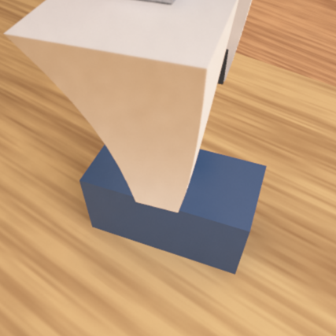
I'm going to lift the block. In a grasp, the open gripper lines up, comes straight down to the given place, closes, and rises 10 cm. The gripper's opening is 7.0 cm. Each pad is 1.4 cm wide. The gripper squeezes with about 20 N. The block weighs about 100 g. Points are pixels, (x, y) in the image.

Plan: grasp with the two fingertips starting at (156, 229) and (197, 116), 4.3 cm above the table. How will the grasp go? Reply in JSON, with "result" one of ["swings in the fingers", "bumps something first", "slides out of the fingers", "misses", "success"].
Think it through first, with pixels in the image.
Way in: clear.
Between the pads: nothing. They close 0.6 cm short of it.
Answer: {"result": "misses"}
